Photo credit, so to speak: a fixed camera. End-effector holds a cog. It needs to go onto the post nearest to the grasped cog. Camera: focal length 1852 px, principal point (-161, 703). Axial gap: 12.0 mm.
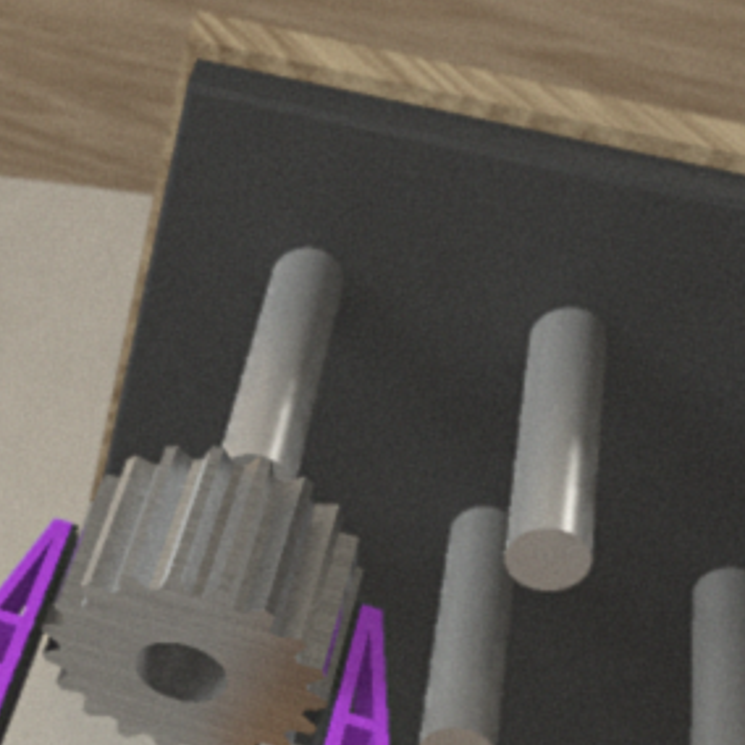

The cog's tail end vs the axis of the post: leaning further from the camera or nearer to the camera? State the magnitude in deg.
9 degrees further
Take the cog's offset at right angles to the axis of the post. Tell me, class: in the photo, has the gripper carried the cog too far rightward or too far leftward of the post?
It has carried it too far leftward.
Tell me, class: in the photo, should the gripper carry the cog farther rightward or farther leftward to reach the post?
It should carry it farther rightward.
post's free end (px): (253, 485)
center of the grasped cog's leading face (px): (222, 545)
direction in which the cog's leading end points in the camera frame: [0.35, -0.78, 0.52]
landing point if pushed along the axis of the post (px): (237, 489)
